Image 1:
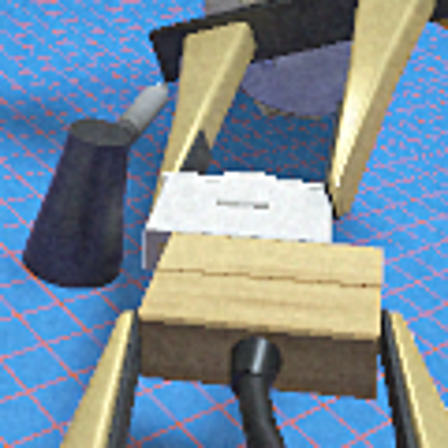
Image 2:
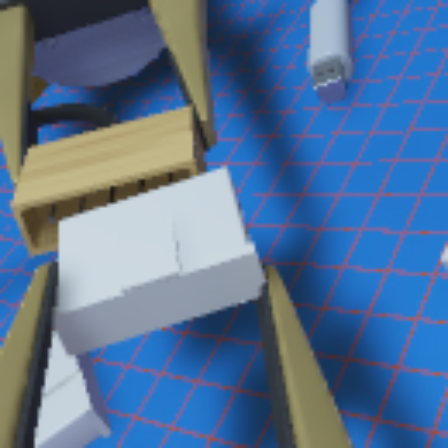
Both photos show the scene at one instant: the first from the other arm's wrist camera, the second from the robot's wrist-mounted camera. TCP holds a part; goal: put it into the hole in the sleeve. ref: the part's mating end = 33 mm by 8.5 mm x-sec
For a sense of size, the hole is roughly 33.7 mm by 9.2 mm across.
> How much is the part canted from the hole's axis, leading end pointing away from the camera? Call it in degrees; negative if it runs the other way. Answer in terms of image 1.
-6
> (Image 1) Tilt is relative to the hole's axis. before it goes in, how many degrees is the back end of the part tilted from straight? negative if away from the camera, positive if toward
-6°
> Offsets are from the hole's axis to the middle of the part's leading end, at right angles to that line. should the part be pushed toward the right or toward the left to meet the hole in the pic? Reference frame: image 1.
toward the right
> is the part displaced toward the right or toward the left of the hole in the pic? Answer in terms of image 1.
toward the left
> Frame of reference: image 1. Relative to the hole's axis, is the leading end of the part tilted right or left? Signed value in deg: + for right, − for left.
2
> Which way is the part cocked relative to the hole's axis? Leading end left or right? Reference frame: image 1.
Right
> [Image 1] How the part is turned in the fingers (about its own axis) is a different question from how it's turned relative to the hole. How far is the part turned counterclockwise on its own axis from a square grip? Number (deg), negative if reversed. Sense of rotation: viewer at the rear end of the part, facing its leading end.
19
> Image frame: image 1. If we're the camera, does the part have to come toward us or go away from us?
toward us
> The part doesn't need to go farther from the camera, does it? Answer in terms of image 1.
No, it doesn't.
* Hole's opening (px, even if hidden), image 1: (276, 269)
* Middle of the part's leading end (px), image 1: (235, 256)
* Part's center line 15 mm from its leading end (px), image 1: (243, 220)
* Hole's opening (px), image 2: (110, 209)
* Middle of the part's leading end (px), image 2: (149, 211)
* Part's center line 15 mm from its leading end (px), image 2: (155, 264)
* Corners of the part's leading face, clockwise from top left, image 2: (57, 220), (227, 165), (239, 201), (73, 255)
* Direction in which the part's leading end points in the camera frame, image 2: [-0.10, -0.39, 0.92]
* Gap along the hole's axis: 3.4 mm
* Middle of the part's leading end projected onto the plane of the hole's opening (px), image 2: (149, 201)
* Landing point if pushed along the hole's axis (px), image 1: (232, 267)
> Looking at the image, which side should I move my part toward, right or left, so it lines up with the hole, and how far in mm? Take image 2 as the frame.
Left, 7.3 mm
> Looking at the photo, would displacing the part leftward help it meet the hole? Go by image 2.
Yes
